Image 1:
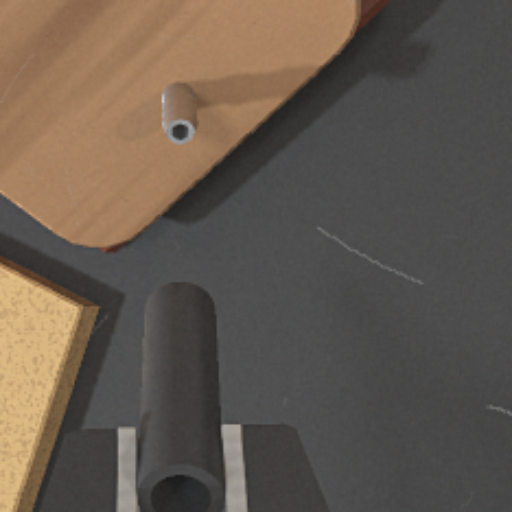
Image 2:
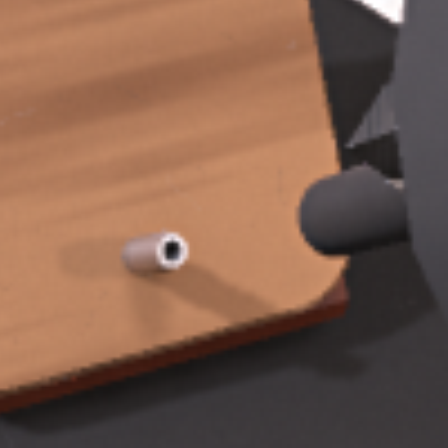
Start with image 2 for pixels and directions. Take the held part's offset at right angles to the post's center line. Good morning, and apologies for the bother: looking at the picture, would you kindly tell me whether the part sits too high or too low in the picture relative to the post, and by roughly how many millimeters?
Too high, by 1 mm

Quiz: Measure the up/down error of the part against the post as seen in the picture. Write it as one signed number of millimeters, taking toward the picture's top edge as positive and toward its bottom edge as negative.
+1 mm

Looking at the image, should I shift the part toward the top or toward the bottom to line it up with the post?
Shift it toward the bottom of the image.

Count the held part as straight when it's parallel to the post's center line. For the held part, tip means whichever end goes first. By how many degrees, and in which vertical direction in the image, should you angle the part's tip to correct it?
4° up
